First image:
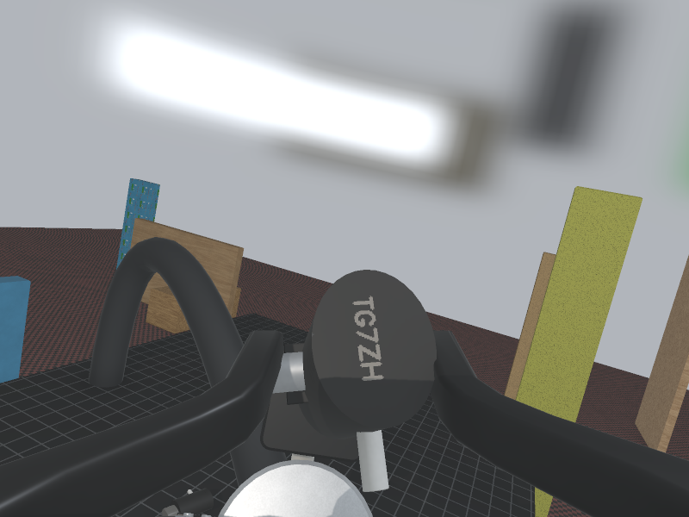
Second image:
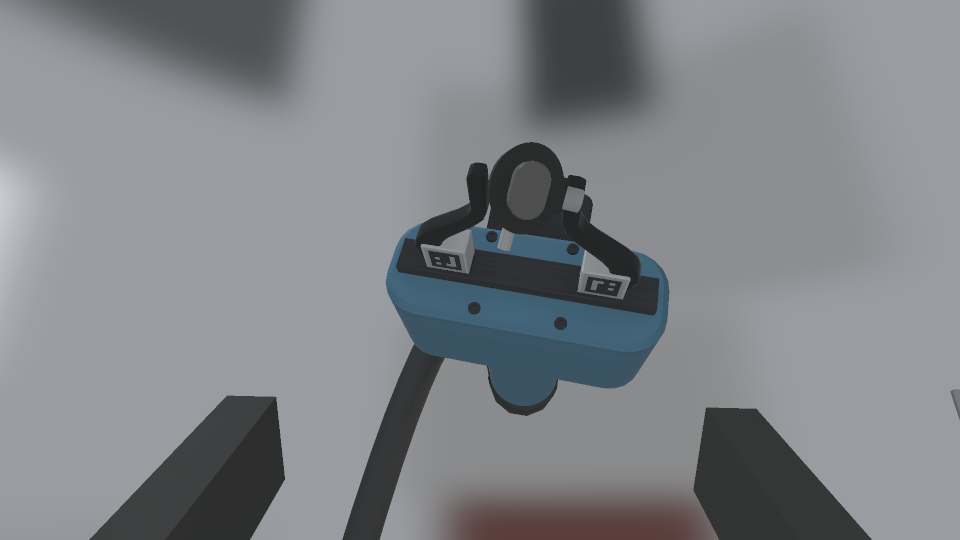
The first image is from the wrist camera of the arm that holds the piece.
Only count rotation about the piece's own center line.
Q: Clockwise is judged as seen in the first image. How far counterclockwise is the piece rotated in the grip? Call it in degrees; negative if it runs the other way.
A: 7
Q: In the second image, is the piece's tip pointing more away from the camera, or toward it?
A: Toward
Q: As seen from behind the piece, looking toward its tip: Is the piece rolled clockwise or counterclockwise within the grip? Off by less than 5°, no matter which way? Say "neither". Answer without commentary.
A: Counterclockwise
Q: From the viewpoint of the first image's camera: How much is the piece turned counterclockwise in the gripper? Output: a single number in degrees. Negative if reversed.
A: 7
